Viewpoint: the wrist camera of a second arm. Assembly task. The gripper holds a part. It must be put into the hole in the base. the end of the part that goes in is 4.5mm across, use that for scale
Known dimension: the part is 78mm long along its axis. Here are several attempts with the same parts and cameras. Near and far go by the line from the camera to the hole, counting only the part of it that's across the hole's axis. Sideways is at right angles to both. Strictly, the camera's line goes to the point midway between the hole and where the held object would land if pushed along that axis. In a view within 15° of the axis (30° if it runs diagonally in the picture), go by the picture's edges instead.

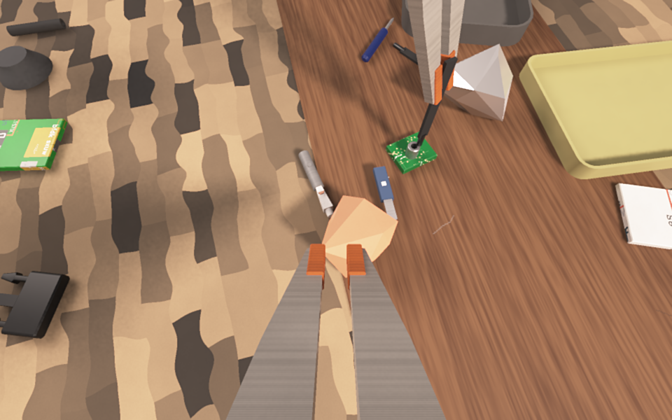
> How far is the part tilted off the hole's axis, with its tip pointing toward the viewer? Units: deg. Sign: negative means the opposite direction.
0

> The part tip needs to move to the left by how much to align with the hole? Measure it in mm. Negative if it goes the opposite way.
3.0
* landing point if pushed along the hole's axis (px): (419, 144)
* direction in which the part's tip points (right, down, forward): [0.00, 0.42, 0.91]

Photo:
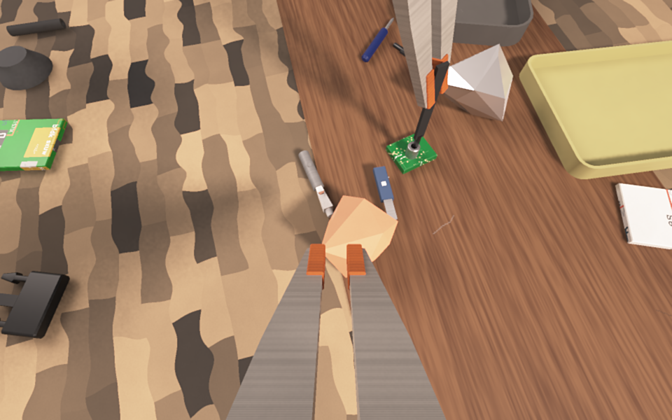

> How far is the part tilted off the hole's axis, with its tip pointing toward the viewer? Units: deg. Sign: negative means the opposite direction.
-3

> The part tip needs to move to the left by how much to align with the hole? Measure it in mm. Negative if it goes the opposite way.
0.8
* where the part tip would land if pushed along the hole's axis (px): (415, 145)
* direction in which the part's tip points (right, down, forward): [0.03, 0.39, 0.92]

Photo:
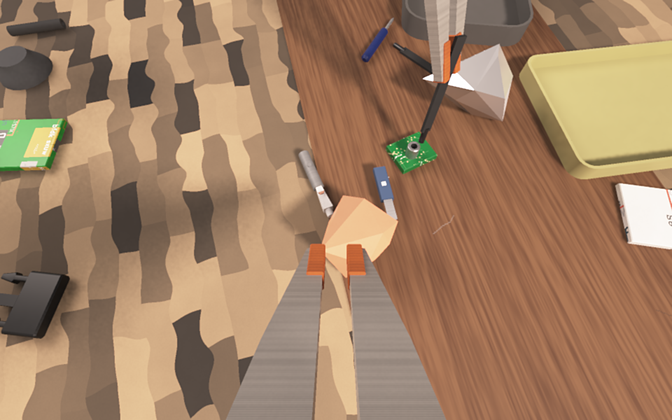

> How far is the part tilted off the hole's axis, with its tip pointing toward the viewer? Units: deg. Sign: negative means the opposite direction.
16

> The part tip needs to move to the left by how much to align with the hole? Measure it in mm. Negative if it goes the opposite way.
3.7
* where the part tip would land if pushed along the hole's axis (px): (420, 143)
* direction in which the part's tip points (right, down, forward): [-0.11, 0.64, 0.76]

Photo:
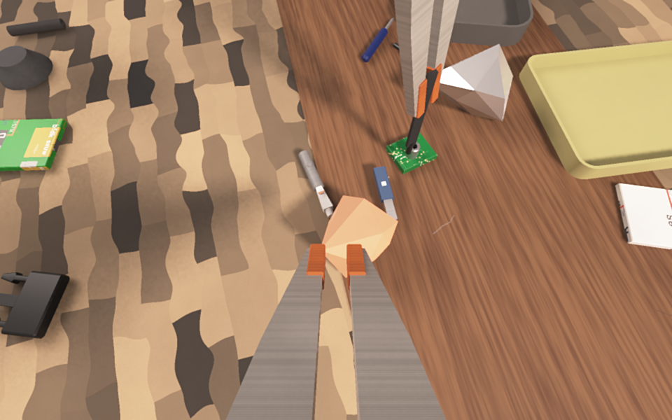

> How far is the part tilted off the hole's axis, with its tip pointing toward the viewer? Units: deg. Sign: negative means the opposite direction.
-3

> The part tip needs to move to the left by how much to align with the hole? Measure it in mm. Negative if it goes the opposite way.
-2.6
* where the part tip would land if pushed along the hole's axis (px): (407, 153)
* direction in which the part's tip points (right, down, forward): [0.04, 0.39, 0.92]

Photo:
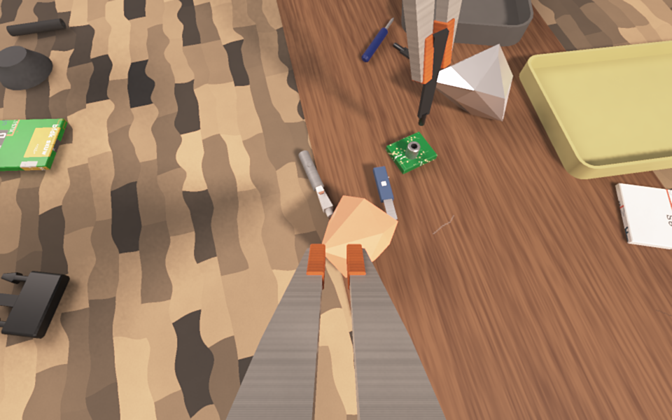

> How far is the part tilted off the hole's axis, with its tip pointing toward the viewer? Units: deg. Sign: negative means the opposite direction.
-9

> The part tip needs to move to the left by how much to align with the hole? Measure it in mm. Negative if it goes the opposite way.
-0.6
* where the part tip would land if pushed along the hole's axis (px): (413, 146)
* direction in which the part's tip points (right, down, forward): [0.12, 0.30, 0.94]

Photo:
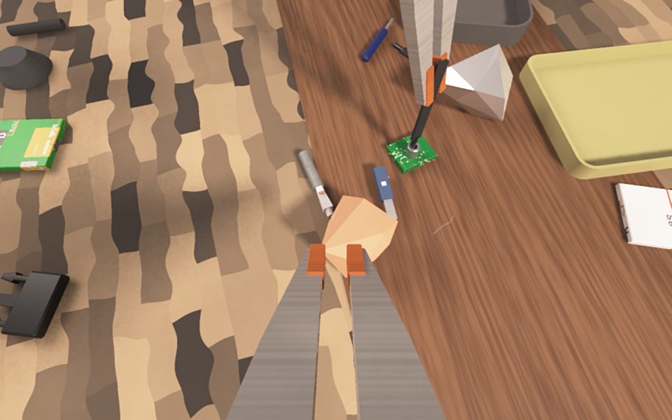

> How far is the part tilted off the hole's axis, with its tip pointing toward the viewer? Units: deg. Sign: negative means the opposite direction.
1

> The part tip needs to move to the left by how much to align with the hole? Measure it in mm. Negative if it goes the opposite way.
-1.1
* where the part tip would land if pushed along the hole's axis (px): (412, 146)
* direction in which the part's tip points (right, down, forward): [-0.01, 0.43, 0.90]

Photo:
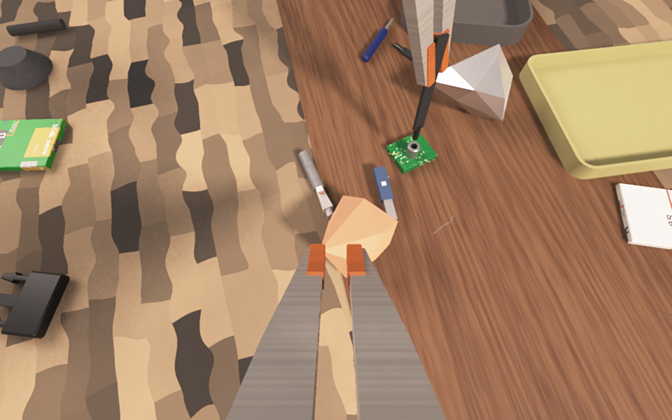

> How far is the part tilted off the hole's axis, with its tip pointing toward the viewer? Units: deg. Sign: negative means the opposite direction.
5

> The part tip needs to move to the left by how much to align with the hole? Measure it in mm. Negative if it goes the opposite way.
-1.3
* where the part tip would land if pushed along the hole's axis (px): (411, 148)
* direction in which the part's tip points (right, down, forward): [0.02, 0.51, 0.86]

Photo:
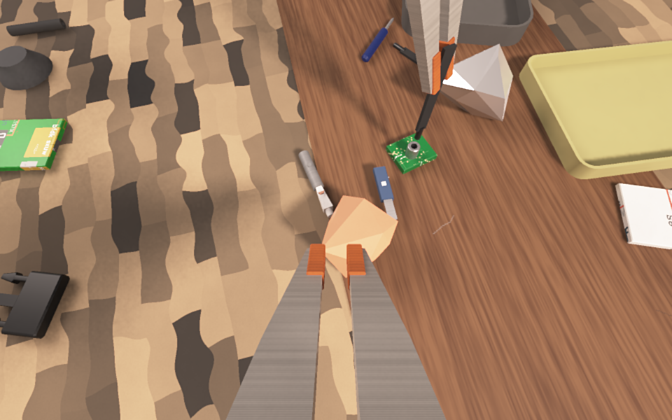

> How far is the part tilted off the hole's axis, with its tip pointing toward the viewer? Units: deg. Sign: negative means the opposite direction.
0

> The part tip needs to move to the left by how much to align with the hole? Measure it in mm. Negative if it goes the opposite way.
0.0
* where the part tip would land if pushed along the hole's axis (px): (414, 146)
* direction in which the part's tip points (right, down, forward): [0.00, 0.42, 0.91]
